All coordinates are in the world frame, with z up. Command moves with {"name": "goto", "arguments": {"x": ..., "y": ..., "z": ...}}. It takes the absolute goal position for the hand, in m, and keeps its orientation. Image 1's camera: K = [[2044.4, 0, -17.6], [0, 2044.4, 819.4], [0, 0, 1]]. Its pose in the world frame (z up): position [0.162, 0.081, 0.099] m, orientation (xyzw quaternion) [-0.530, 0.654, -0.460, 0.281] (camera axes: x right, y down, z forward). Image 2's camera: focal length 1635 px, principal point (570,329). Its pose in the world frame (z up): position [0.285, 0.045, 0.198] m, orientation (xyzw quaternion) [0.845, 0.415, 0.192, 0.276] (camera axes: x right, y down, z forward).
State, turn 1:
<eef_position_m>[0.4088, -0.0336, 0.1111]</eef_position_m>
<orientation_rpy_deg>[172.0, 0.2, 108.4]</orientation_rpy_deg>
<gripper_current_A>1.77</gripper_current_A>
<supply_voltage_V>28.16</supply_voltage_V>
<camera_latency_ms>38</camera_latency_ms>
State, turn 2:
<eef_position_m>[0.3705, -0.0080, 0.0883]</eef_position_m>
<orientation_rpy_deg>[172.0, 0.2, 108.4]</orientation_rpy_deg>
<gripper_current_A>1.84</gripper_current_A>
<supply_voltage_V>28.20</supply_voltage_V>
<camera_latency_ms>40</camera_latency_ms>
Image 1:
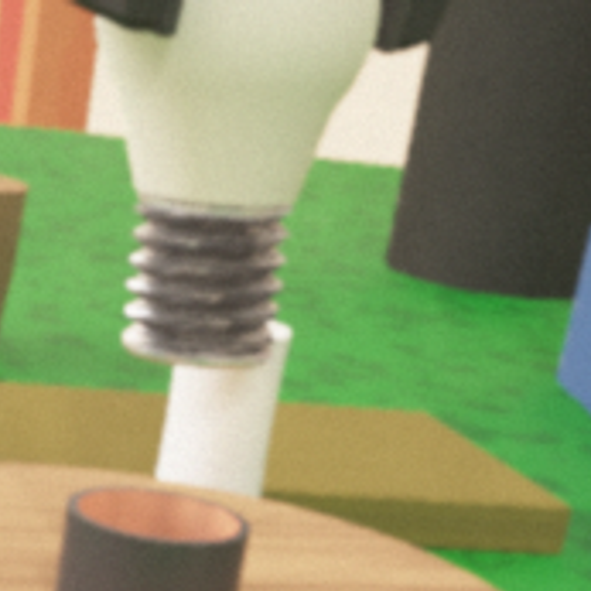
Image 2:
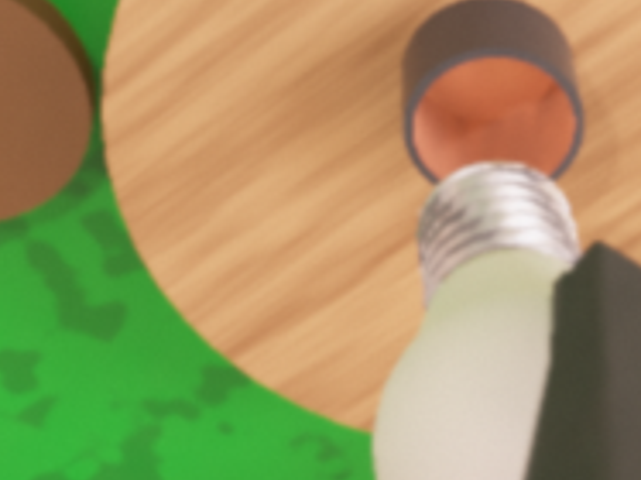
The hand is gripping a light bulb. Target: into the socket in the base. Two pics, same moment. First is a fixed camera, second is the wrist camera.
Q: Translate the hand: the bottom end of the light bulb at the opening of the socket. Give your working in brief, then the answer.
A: Now at [0.3705, -0.0080, 0.0883]
Move by [0.0004, 0.0013, -0.0185]
x: 0.3705 + 0.0004 = 0.3709
y: -0.0080 + 0.0013 = -0.0067
z: 0.0883 - 0.0185 = 0.0698
Answer: {"name": "goto", "arguments": {"x": 0.3709, "y": -0.0067, "z": 0.0698}}
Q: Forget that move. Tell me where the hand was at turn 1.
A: [0.4088, -0.0336, 0.1111]
